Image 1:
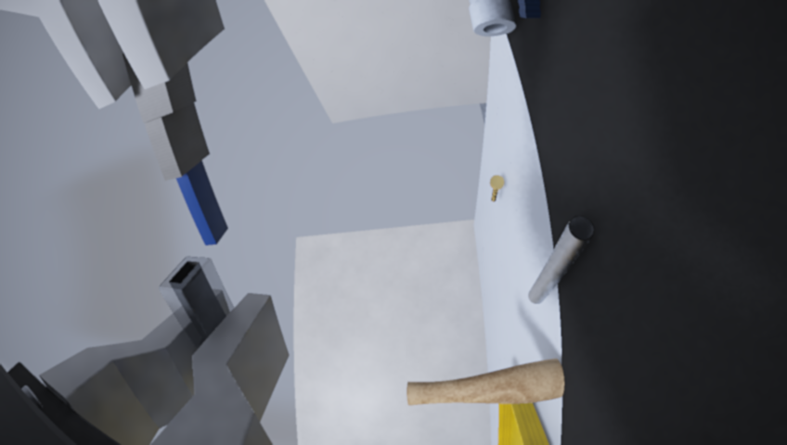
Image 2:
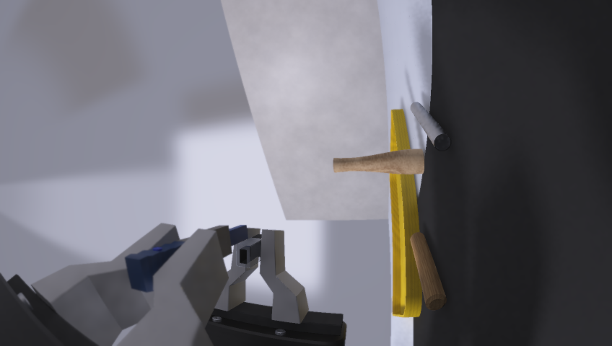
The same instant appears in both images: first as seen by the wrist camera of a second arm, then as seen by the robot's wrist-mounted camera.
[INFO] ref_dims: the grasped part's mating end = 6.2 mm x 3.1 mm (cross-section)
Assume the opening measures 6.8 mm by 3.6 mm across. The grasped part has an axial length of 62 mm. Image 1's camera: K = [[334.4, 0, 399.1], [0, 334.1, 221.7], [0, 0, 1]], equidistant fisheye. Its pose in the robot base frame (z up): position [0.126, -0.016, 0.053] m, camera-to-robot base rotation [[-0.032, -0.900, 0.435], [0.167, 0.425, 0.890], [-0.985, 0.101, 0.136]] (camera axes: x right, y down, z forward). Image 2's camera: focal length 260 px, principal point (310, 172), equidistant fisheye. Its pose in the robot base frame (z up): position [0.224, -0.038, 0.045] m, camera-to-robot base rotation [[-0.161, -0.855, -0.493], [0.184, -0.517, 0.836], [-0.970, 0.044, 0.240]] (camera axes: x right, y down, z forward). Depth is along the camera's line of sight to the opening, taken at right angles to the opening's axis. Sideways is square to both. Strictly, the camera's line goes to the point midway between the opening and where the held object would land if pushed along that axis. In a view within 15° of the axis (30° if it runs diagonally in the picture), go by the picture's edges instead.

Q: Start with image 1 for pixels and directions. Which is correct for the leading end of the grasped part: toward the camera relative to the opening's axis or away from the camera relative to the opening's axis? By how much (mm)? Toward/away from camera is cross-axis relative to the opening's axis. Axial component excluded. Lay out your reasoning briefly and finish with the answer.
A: Image 1: tip at (217, 237), opening at (184, 271)
Image 2: tip at (244, 231), opening at (243, 256)
Let g be the gap along the axis, d the offset away from image 1's camera, and s the offset to the right in image 1
s ≈ 9.5 mm
In image 1 it looks 3.2 mm out along the axis: 0.88 g + 0.47 d - 0.04 s = 3.2
In image 2 it looks -9.2 mm across the axis (down is positive): -0.97 d - 0.24 s = -9.2
Solving: g = 0.3 mm, d = 7.1 mm
Answer: away, 7.1 mm
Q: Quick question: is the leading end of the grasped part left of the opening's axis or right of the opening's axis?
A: right
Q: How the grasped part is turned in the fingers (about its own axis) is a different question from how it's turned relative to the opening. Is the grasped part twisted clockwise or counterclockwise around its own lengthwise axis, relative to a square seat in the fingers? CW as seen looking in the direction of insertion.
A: counterclockwise
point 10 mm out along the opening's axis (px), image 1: (163, 227)
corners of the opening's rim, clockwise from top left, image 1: (187, 260), (199, 261), (180, 283), (168, 282)
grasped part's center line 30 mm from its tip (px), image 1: (167, 101)
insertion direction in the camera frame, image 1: [0.08, 0.86, 0.51]
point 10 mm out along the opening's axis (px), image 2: (233, 262)
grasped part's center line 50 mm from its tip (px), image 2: (167, 262)
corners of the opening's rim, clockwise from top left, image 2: (239, 248), (246, 249), (246, 264), (239, 263)
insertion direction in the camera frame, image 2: [0.17, 0.05, 0.98]
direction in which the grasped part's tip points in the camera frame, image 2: [0.21, 0.02, 0.98]
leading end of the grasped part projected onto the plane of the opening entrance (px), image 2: (244, 231)
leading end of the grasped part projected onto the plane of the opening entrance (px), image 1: (217, 238)
